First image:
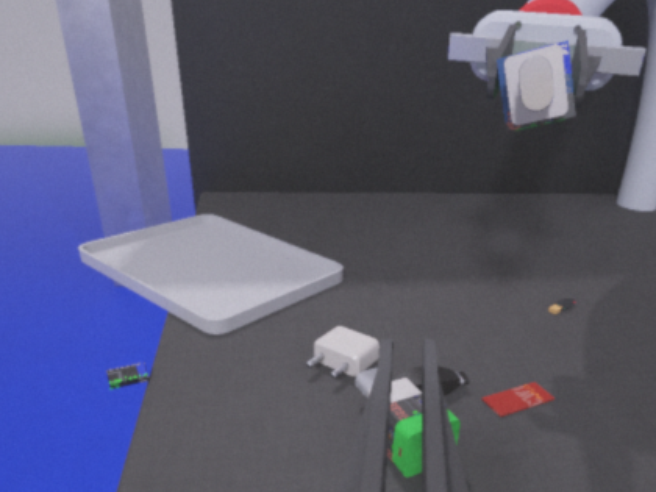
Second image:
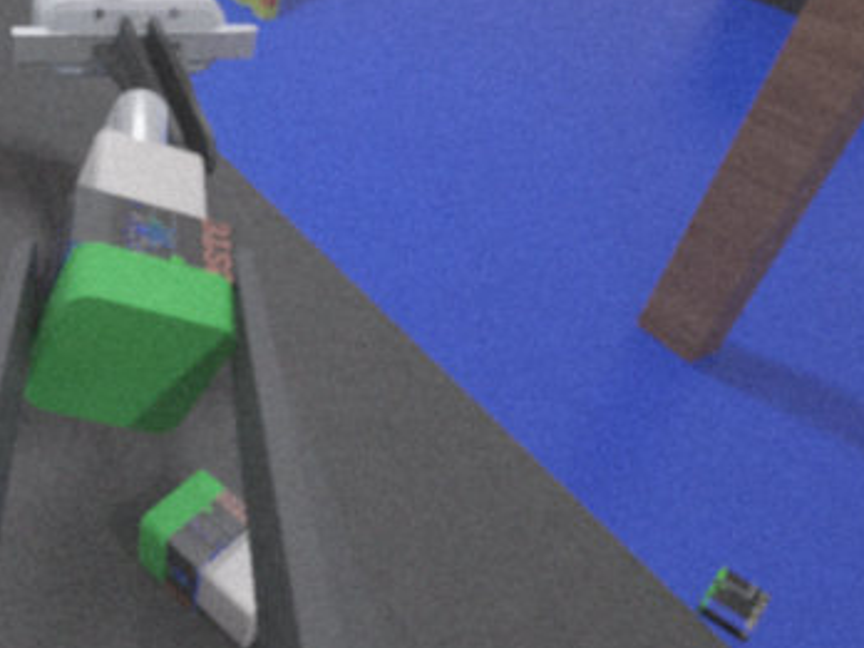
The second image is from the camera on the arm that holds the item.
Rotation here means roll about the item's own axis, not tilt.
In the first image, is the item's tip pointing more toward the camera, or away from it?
Toward
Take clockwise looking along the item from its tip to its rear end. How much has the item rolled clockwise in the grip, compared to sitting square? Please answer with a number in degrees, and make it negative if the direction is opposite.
-18
